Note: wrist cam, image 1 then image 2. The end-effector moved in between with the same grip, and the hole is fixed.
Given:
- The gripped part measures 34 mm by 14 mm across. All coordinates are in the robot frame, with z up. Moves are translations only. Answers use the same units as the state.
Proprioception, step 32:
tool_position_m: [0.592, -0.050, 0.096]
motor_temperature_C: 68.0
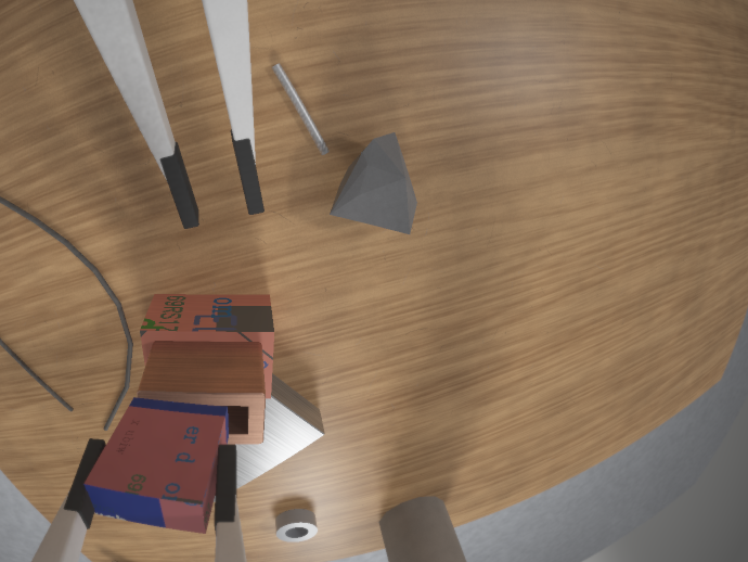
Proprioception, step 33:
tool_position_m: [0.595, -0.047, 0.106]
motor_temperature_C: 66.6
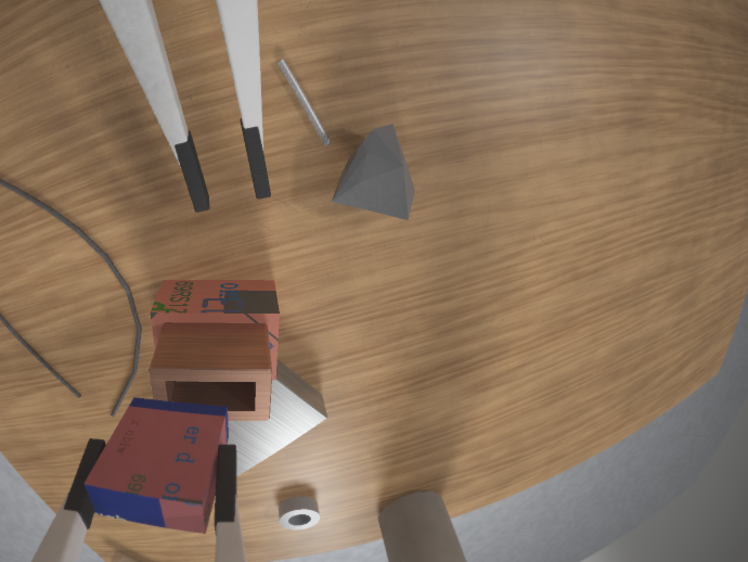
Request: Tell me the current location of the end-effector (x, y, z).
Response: [0.595, -0.047, 0.106]

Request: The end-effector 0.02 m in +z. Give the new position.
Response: [0.595, -0.047, 0.126]

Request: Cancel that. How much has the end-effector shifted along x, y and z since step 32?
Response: [0.003, 0.003, 0.010]

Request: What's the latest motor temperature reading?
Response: 66.6 C
